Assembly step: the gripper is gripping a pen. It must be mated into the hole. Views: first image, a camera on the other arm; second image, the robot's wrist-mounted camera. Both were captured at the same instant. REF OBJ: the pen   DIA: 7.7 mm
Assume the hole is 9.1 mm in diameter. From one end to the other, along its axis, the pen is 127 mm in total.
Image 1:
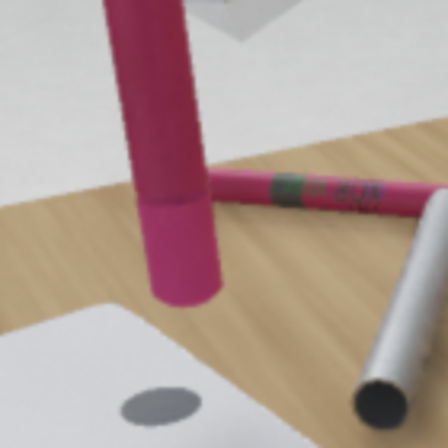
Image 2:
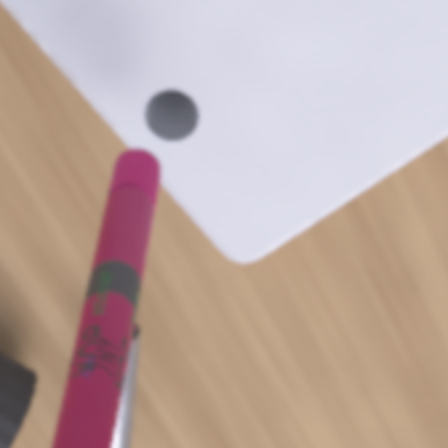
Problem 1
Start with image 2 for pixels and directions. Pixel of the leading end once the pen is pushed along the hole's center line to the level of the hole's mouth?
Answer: (145, 129)

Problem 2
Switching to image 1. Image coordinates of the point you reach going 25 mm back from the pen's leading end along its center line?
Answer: (153, 65)

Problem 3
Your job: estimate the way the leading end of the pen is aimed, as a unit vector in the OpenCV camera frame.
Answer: [0.05, 0.84, 0.53]

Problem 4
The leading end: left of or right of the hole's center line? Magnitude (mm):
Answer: Right, 4.9 mm

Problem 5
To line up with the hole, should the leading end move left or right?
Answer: Left

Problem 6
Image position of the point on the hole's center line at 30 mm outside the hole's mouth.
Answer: (115, 144)

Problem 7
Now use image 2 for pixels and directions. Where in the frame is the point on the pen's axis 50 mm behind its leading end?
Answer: (100, 354)

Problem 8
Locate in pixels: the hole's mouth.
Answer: (171, 115)

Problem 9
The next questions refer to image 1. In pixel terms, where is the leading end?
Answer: (188, 296)

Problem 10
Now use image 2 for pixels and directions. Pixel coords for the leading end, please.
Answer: (138, 166)

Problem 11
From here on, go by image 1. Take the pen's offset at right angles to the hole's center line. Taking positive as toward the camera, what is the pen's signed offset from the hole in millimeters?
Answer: -1.3 mm

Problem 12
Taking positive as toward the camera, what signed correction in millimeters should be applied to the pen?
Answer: +1.3 mm

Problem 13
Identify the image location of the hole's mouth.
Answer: (160, 406)

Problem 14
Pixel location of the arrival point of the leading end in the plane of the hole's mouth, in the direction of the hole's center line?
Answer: (203, 394)

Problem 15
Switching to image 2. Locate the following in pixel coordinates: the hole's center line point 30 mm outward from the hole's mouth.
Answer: (154, 213)

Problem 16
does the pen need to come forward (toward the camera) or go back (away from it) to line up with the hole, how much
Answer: forward, 3.3 mm

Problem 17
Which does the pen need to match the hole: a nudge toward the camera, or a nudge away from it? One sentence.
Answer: It needs a nudge toward the camera.
